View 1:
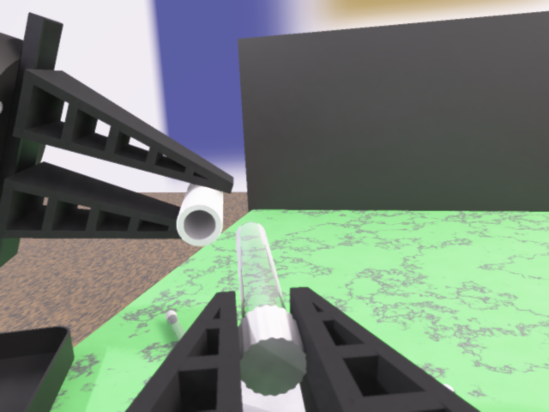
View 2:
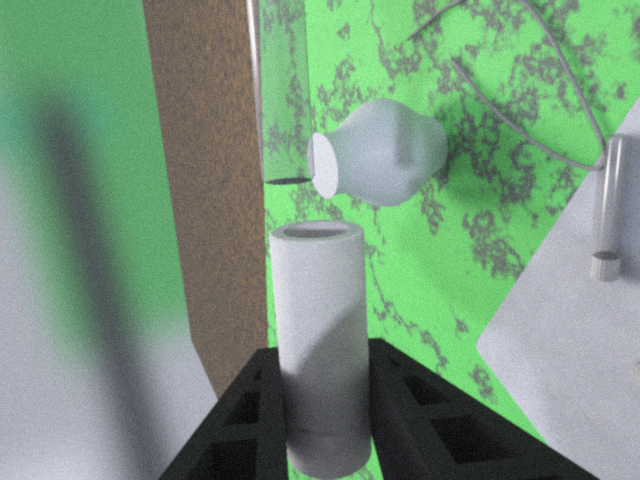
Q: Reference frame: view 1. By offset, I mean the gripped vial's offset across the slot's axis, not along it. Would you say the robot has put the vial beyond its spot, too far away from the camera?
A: Yes
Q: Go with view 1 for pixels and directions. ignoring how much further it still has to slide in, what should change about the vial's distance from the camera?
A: make it closer
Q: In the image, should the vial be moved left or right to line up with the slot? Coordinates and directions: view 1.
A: Left
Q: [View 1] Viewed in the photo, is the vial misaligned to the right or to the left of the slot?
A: Right
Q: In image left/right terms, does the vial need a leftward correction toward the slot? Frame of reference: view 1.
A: Yes
